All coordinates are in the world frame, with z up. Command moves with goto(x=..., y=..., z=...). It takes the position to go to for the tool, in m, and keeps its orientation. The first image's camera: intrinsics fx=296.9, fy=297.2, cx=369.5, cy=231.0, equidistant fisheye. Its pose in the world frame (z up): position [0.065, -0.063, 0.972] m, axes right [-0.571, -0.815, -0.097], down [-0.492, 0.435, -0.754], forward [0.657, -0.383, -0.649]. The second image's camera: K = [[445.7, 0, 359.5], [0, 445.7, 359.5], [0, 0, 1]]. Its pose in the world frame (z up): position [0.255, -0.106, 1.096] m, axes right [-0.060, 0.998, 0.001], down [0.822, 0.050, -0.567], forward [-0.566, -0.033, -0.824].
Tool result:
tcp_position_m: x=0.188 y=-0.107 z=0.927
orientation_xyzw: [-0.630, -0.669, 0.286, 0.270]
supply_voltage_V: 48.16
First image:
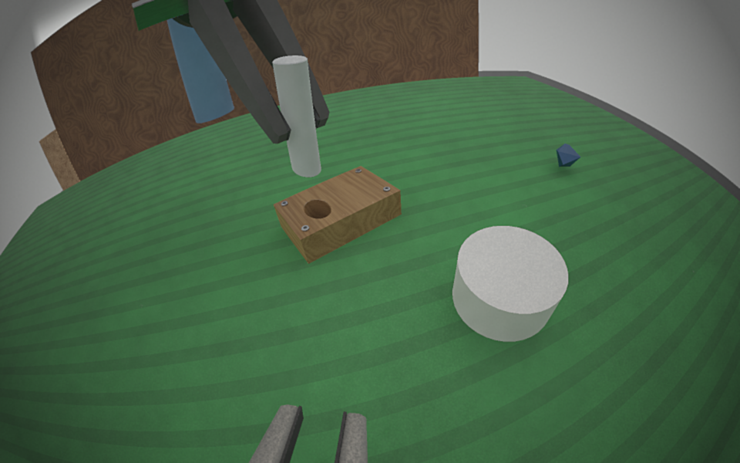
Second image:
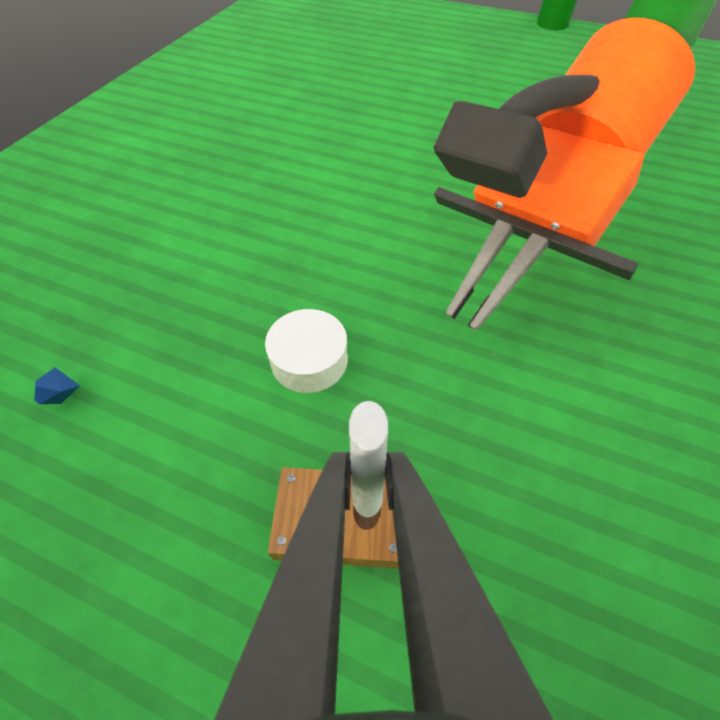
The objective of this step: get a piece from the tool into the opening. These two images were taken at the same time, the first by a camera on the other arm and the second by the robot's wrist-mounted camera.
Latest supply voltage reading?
48.16 V

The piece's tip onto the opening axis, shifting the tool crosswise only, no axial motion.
goto(x=0.186, y=-0.107, z=0.927)
